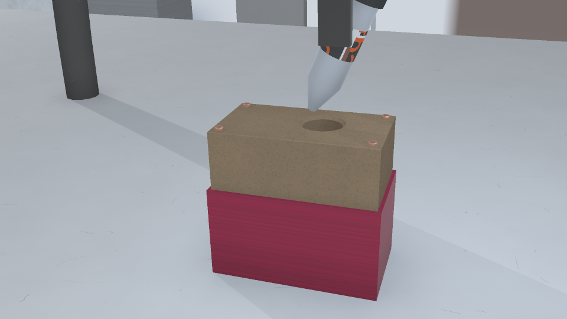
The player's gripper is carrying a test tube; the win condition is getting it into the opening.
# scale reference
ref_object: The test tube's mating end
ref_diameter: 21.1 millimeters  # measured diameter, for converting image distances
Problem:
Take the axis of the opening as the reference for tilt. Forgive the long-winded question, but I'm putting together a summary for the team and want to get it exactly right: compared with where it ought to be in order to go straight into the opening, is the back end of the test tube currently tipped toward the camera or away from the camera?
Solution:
Toward

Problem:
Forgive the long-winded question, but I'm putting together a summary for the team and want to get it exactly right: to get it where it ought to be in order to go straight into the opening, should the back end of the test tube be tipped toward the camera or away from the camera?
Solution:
Away

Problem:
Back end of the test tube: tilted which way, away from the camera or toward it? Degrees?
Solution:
Toward the camera, 5°

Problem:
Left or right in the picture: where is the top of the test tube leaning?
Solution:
Right

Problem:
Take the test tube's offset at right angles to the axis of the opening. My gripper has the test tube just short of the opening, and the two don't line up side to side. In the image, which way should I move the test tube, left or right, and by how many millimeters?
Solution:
Right, 7 mm
